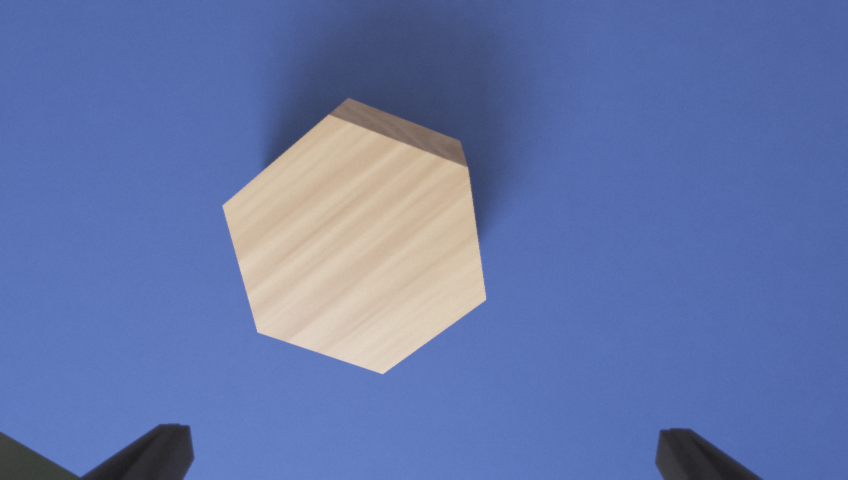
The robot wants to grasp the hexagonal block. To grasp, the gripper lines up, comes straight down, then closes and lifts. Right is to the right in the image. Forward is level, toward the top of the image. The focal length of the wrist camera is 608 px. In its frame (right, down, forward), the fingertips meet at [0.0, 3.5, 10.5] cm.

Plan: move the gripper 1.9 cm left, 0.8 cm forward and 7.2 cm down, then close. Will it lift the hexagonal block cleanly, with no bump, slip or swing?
No.
